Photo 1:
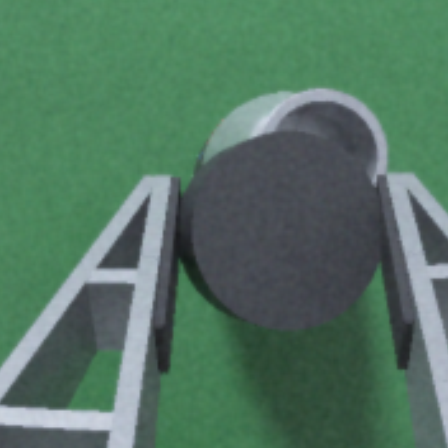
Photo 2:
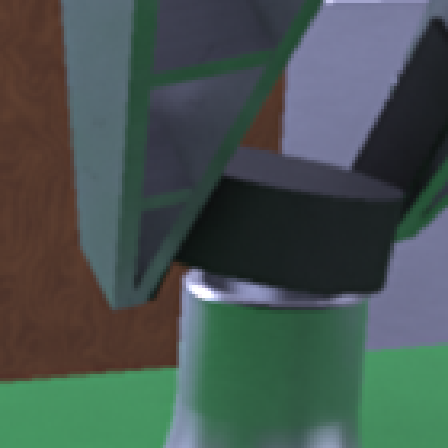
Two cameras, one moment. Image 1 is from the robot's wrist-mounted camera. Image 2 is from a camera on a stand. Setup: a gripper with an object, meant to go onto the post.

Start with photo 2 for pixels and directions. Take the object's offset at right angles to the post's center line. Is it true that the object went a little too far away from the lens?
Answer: No

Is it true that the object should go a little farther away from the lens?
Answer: Yes

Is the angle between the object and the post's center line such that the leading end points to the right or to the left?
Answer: Left

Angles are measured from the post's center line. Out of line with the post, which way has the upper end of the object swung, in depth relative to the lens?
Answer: Away from the lens

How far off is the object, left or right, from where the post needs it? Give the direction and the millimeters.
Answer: 2.1 mm left

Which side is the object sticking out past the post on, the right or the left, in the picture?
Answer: left
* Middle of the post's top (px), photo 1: (323, 155)
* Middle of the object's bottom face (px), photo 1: (267, 231)
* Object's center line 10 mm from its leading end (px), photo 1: (288, 230)
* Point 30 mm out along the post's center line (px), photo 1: (370, 134)
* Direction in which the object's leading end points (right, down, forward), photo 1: [-0.28, 0.26, 0.93]
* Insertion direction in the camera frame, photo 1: [-0.12, 0.26, 0.96]
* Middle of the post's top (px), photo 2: (276, 282)
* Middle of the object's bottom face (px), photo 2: (259, 263)
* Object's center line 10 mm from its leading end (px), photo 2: (276, 179)
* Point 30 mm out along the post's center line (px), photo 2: (293, 38)
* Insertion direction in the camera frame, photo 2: [-0.04, 0.97, 0.24]
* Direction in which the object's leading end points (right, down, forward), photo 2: [-0.18, 0.97, 0.17]
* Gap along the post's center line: 6.3 mm
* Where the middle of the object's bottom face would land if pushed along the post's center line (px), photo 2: (256, 316)
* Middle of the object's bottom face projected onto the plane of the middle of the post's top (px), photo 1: (262, 231)
